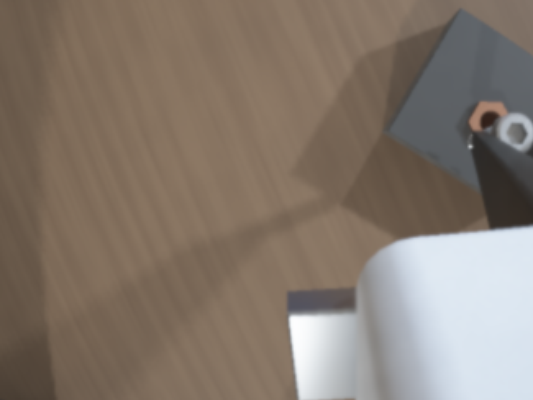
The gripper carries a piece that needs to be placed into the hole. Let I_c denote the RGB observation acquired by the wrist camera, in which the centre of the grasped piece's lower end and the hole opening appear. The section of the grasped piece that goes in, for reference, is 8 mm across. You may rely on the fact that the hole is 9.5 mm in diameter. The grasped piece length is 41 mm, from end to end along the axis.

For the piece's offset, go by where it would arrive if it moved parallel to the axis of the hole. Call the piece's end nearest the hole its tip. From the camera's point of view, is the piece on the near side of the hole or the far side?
The near side.
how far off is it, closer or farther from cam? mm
closer, 8.2 mm
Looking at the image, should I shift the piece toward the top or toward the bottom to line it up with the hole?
Shift it toward the top of the image.
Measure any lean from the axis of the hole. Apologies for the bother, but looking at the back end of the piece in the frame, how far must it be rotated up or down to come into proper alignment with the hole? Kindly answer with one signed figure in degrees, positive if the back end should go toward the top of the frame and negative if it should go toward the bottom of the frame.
-4°
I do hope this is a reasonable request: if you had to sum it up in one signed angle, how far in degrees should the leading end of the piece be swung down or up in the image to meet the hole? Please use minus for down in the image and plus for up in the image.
+4°
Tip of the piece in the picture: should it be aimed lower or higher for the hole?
higher
